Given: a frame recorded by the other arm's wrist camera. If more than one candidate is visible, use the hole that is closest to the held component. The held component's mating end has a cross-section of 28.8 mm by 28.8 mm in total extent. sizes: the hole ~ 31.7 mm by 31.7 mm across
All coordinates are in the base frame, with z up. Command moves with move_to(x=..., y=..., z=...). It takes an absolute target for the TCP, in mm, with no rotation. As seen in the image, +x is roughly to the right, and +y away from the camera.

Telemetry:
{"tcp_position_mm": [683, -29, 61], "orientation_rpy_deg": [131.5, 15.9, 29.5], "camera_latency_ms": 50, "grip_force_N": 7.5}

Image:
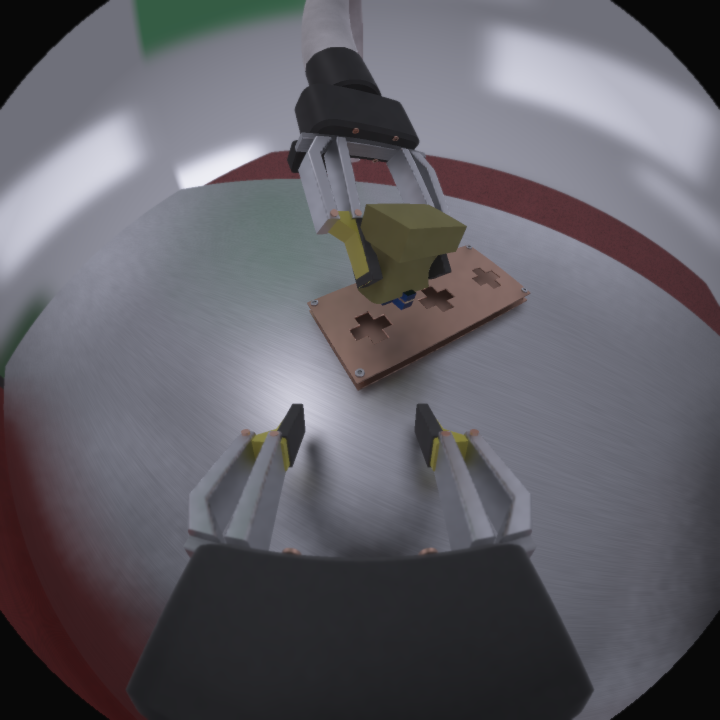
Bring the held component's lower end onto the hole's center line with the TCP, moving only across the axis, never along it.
move_to(x=667, y=-30, z=61)

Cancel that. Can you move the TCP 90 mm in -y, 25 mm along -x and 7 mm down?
move_to(x=658, y=-119, z=54)
